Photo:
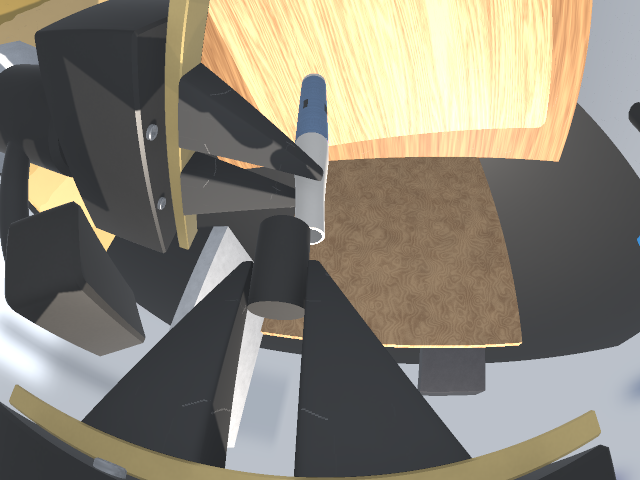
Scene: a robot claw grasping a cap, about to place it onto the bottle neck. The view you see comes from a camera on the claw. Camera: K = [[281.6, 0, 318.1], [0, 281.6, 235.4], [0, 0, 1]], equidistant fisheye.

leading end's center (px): [284, 230]
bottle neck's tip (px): [309, 236]
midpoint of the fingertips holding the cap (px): [280, 265]
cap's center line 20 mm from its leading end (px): [278, 296]
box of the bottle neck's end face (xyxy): [293, 227, 324, 245]
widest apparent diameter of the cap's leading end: 51 px
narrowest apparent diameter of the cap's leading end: 29 px
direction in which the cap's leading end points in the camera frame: [0.02, -0.83, 0.55]
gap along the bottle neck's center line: 4 mm
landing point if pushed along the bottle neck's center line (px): [285, 219]
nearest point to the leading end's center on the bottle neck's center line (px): [308, 247]

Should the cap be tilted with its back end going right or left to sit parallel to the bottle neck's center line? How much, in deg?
right, 1°

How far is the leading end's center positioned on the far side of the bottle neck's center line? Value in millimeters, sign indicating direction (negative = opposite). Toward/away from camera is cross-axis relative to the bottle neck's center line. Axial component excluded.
-8

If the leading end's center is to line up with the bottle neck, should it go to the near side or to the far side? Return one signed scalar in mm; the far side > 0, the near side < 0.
8
